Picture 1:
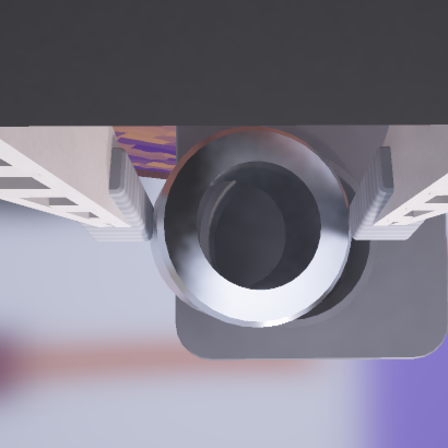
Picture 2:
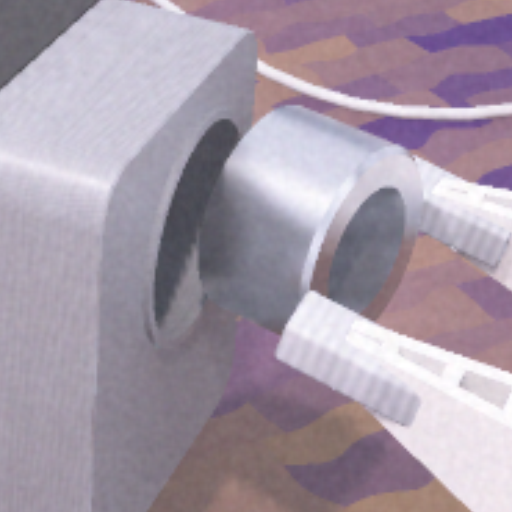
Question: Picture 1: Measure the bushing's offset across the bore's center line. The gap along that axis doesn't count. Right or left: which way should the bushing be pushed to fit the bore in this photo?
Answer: It should be pushed to the right.
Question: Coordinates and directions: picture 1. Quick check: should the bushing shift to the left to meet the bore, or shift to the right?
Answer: It should shift to the right.
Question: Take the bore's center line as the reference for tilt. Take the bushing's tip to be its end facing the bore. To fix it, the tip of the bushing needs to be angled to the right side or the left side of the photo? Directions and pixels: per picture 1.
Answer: It needs to be angled to the right side.
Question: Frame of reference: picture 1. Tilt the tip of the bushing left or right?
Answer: Right
